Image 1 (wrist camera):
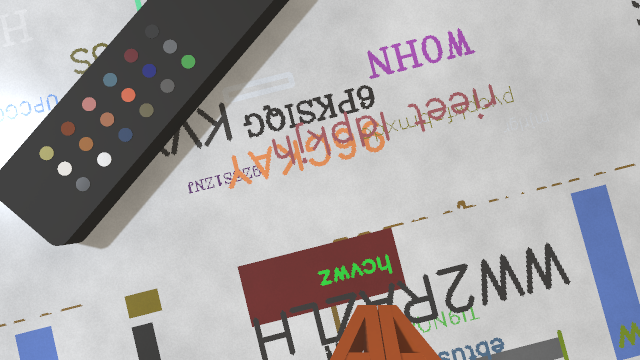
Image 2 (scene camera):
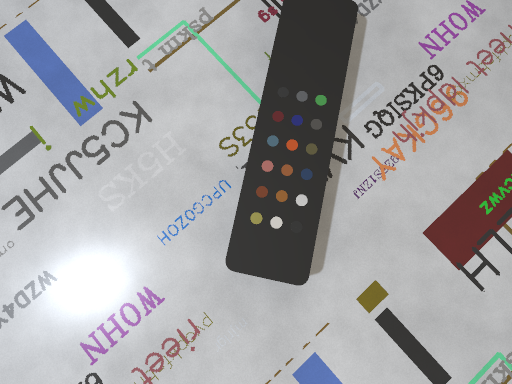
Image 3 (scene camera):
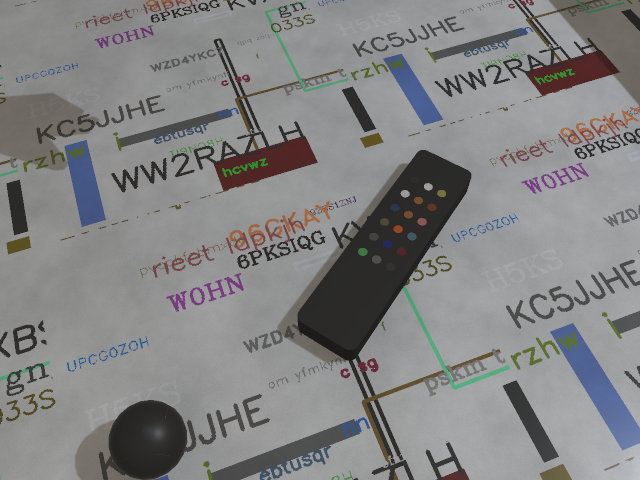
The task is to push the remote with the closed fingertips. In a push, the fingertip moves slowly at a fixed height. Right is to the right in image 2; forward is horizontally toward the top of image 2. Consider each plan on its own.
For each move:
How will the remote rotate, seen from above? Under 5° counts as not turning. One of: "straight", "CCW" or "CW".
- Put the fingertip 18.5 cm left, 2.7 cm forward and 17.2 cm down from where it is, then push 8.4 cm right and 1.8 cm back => CCW
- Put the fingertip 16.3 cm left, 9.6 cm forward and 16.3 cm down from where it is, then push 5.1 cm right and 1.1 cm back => CW
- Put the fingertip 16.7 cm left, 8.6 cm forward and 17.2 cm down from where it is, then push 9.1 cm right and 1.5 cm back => CW
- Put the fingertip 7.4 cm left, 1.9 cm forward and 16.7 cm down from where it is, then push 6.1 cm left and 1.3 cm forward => straight
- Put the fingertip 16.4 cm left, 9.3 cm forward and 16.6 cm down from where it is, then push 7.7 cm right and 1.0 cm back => CW
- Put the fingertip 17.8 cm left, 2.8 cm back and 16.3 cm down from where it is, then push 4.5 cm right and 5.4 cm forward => CCW
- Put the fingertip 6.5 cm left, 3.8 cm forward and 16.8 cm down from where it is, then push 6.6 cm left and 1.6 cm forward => CCW
